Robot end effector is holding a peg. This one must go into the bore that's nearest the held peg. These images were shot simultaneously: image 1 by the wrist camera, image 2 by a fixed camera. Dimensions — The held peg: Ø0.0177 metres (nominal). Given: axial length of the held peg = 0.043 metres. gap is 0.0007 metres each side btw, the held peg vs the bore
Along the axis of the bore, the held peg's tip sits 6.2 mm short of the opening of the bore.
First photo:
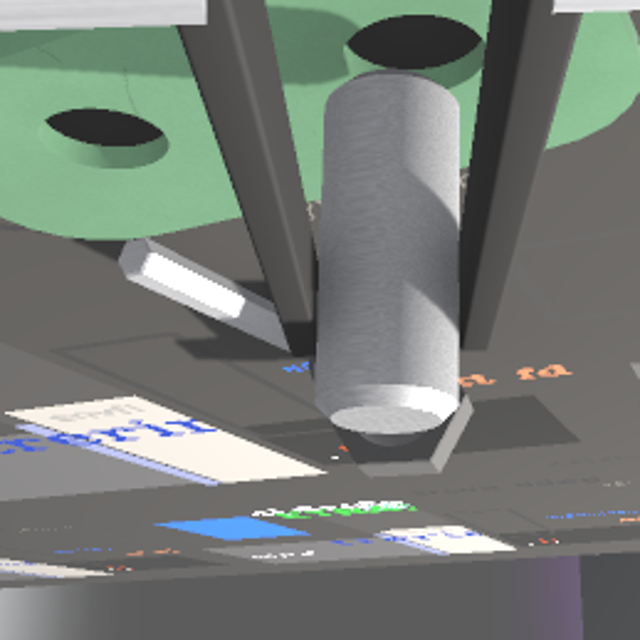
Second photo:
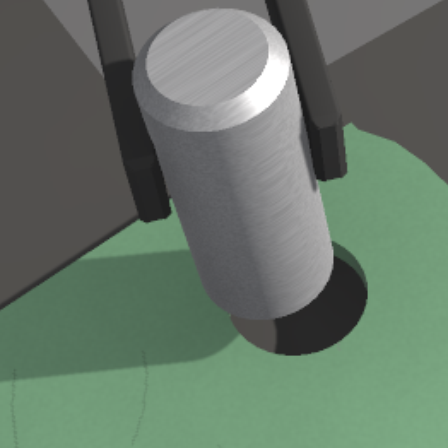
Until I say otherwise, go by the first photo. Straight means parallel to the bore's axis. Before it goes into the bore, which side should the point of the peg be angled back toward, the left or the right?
It should be angled back toward the left.
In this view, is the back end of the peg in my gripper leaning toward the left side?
Yes
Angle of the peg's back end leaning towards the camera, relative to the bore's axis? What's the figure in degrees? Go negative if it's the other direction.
1.5
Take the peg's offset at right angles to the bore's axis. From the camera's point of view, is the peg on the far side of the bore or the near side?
The near side
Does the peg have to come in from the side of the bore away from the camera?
No
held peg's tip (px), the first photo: [392, 98]
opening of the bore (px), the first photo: [414, 57]
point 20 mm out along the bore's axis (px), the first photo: [418, 198]
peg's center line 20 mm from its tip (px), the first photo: [389, 241]
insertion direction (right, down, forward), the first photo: [-0.02, -0.98, 0.19]
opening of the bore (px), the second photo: [297, 293]
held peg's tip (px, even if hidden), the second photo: [268, 270]
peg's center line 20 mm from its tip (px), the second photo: [243, 181]
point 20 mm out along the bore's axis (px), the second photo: [281, 210]
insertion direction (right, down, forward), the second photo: [0.04, 0.51, 0.86]
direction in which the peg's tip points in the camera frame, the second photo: [0.08, 0.52, 0.85]
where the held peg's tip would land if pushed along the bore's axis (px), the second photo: [274, 294]
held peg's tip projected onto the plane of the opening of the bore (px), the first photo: [391, 54]
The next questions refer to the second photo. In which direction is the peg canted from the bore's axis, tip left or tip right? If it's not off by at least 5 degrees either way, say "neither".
neither
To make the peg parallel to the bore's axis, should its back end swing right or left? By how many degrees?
2.3 degrees right
